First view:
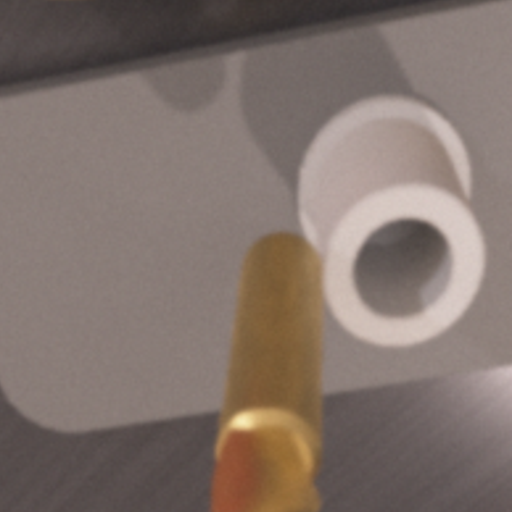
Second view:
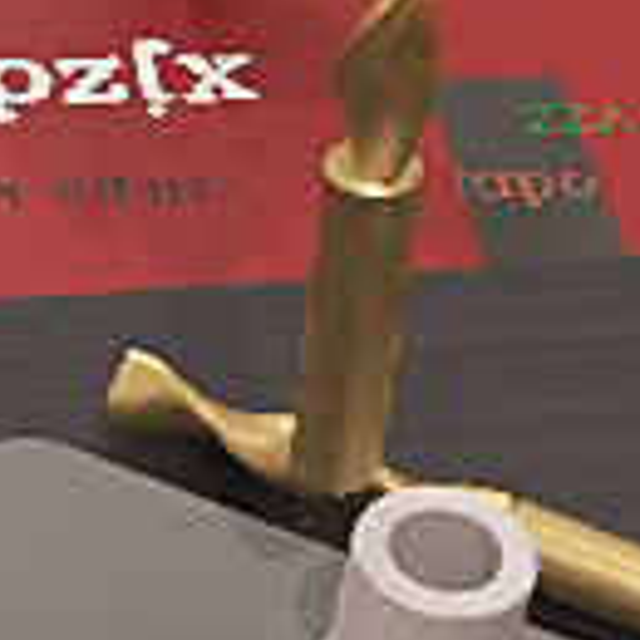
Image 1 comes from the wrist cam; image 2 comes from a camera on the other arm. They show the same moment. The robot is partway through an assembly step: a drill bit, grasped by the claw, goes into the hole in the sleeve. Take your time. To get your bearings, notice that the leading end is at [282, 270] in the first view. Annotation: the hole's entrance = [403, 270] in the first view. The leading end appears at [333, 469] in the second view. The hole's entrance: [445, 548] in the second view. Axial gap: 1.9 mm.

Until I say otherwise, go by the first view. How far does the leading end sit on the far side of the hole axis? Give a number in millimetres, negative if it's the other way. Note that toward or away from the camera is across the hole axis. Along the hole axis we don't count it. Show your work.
The first view: leading end at [282, 270], hole at [403, 270]
The second view: leading end at [333, 469], hole at [445, 548]
Let g be the gap along the axis, d the offset away from the first view's camera, and s the offset to the right in the first view
s ≈ -14.7 mm
In the first view it looks -4.8 mm out along the axis: 0.41 g + 0.9 d + 0.11 s = -4.8
In the second view it looks 5.6 mm out along the axis: 0.71 g - 0.7 d - 0.08 s = 5.6
Solving: g = 1.9 mm, d = -4.4 mm
Final answer: -4.4
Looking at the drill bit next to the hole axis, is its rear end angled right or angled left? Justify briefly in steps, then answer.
Leading end at [282, 270]
30 mm back along its center line: [273, 392]
If it were straight, that would be at [290, 392]
The difference has a component of 16.6 px left
At about 9.66 px/mm, that's 16.6 / 9.66 = 1.7 mm
Its rear end leans asin(1.7 / 30) = 3° that way, so its leading end points right
Final answer: Left
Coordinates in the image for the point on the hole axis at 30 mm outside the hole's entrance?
[434, 391]
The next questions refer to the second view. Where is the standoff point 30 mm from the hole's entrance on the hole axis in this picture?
[497, 347]
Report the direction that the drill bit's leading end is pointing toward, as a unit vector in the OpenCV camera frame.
[0.04, 0.73, 0.68]
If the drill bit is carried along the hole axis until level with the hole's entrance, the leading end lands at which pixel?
[331, 481]
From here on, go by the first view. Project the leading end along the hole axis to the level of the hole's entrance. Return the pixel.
[281, 263]
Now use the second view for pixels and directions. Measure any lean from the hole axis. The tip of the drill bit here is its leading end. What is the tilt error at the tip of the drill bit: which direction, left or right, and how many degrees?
Right, 3°
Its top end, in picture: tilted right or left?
left
